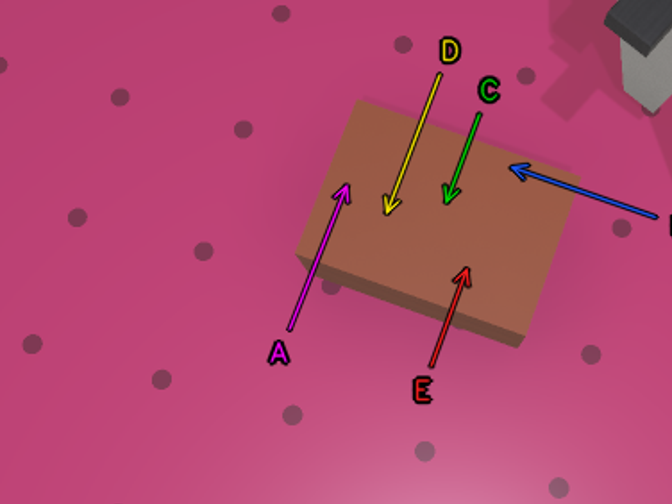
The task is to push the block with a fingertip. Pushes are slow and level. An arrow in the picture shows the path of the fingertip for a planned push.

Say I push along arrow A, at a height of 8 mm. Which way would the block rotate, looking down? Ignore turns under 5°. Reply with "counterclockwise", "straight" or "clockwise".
clockwise
